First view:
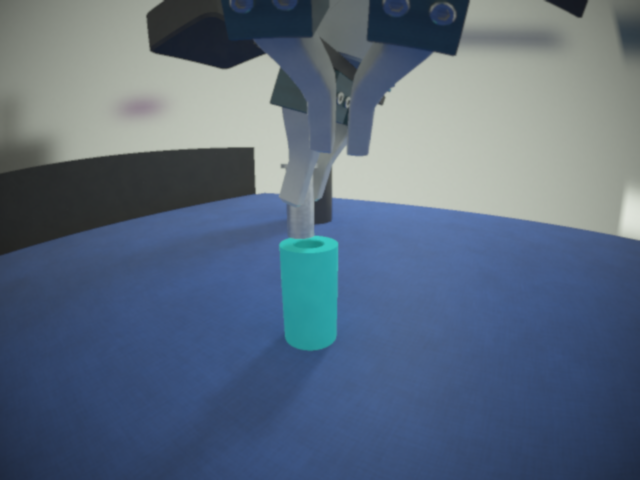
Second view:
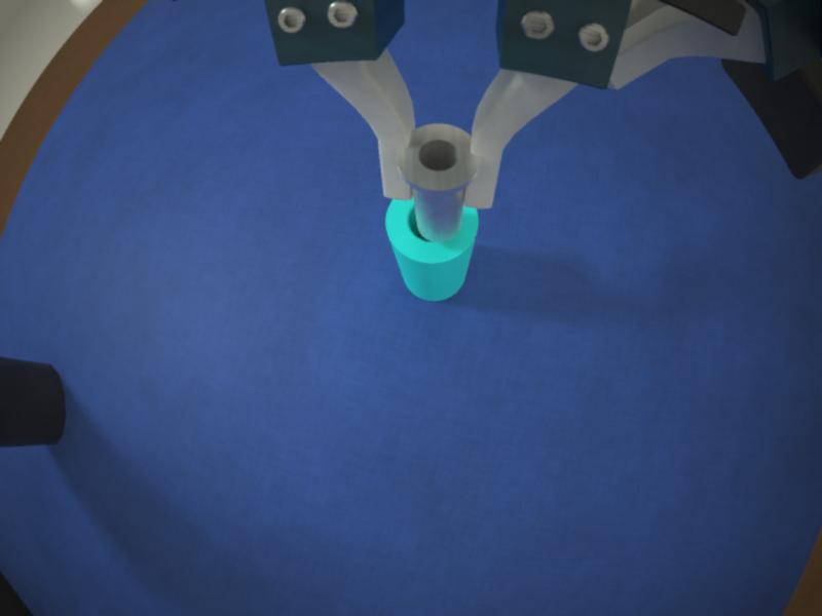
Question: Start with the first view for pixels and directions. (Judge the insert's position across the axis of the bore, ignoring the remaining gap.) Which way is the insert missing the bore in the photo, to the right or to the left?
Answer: It's missing it to the left.
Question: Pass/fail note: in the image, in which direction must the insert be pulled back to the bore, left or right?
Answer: Right
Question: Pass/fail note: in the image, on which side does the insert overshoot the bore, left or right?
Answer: Left
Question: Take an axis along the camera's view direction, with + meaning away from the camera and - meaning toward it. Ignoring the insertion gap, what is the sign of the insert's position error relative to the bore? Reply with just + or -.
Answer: -
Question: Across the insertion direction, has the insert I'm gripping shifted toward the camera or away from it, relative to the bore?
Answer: It has shifted toward the camera.
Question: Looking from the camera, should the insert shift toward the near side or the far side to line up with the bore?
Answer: Far side
